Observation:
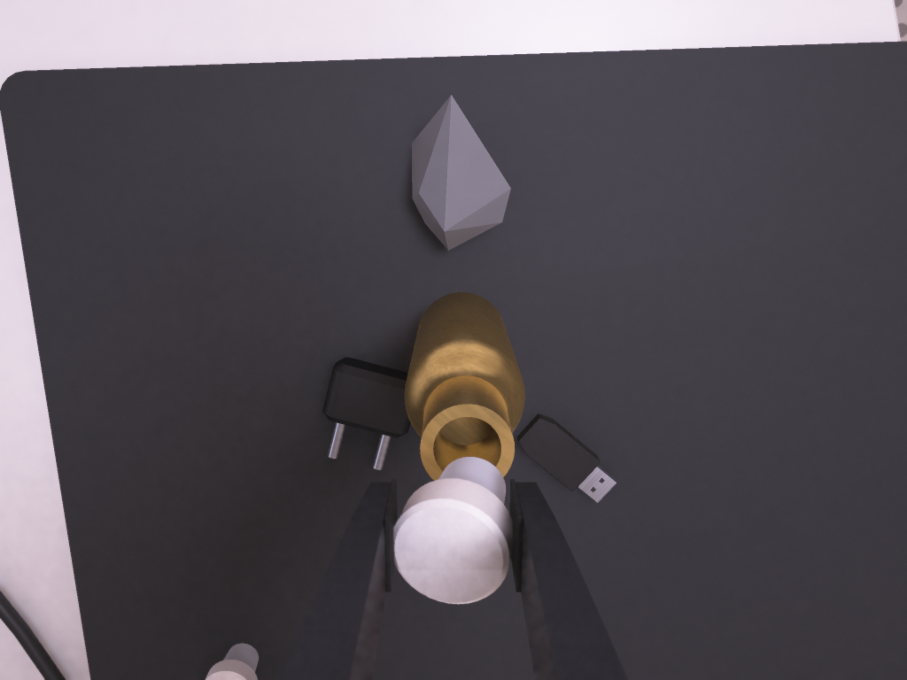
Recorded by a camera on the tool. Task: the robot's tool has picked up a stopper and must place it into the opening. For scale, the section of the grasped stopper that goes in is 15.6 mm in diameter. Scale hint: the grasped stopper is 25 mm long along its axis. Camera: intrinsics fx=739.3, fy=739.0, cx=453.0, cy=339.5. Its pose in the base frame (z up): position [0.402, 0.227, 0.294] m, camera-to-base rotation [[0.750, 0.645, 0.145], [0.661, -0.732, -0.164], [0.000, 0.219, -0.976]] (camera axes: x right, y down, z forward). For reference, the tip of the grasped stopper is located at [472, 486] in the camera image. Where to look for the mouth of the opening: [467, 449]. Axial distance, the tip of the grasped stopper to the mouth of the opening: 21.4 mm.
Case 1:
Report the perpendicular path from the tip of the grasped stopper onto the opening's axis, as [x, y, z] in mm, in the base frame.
[-0.7, -0.4, 0.0]
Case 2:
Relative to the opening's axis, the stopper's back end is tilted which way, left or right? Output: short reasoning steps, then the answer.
Tip at [472, 486]
20 mm back along its center line: [453, 539]
If it were straight, that would be at [475, 531]
The difference has a component of 22.4 px left
At about 5.42 px/mm, that's 22.4 / 5.42 = 4.1 mm
Its back end leans asin(4.1 / 20) = 12° that way, so its tip points right
Final answer: left
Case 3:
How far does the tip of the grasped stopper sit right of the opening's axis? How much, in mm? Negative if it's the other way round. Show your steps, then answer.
Tip at [472, 486], opening at [467, 449]
Gap along the axis ≈ 21.4 mm
Pushed straight in, it lands at [470, 449]
Its miss has a component of 3.2 px right
Scale that way ≈ 4.19 px/mm
Offset = 3.2 / 4.19 = 0.8 mm
Final answer: +0.8
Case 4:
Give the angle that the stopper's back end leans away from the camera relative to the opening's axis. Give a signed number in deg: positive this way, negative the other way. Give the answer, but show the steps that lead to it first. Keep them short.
Tip at [472, 486]
20 mm back along its center line: [453, 539]
If it were straight, that would be at [475, 531]
The difference has a component of 8.3 px away from the camera
At about 4.98 px/mm, that's 8.3 / 4.98 = 1.7 mm
Its back end leans asin(1.7 / 20) = 5° that way, so its tip points toward the camera
Final answer: +5
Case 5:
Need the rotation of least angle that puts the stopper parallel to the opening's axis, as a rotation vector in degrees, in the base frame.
[-12, 5, 0]
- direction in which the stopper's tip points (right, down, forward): [0.20, -0.31, 0.93]
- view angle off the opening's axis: 21°
